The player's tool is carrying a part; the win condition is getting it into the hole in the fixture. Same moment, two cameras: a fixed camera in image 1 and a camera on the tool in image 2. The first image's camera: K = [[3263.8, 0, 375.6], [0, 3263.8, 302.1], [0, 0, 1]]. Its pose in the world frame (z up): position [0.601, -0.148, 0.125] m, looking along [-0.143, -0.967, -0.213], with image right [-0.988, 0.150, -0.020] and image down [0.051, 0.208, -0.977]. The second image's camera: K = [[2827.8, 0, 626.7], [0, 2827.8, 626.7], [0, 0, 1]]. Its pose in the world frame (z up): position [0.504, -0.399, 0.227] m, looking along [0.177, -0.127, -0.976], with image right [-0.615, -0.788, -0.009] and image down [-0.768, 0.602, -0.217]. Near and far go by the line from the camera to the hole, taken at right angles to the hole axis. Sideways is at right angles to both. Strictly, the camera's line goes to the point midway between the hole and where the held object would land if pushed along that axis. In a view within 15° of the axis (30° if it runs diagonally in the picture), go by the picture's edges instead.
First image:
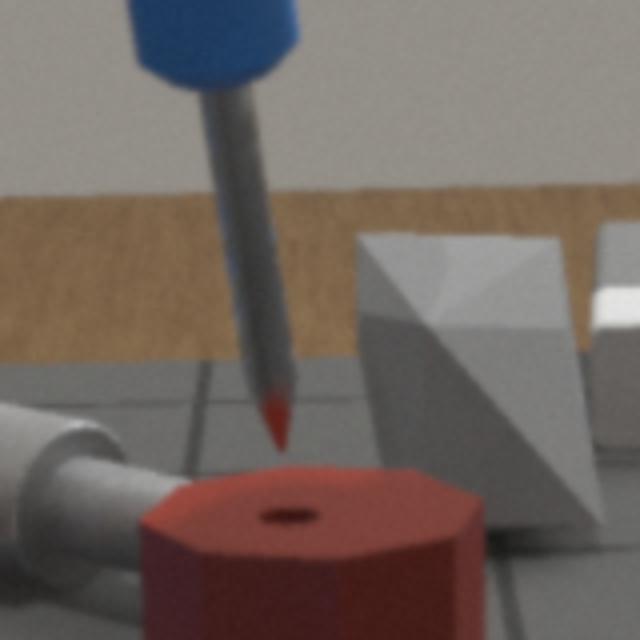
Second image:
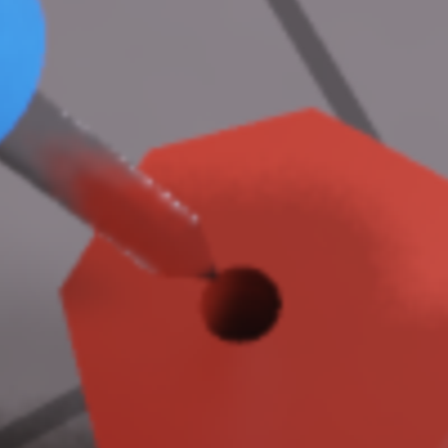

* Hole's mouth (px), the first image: (289, 516)
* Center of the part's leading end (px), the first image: (282, 451)
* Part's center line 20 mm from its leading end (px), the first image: (248, 238)
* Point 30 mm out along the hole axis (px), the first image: (279, 170)
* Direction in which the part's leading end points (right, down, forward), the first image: [0.13, 0.89, 0.43]
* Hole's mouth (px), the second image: (240, 304)
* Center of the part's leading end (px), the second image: (213, 275)
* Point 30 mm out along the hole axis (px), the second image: (164, 130)
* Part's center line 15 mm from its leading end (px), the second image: (112, 198)
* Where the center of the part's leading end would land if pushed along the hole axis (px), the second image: (227, 305)
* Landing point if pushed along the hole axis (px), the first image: (284, 518)
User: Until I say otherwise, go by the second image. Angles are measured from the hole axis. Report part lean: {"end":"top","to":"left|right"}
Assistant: {"end":"top","to":"left"}
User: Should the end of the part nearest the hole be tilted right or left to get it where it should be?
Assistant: left
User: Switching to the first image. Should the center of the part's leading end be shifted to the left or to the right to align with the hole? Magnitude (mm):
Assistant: 0.4 mm right
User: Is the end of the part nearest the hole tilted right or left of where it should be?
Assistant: right
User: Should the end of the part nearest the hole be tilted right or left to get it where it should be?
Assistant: left
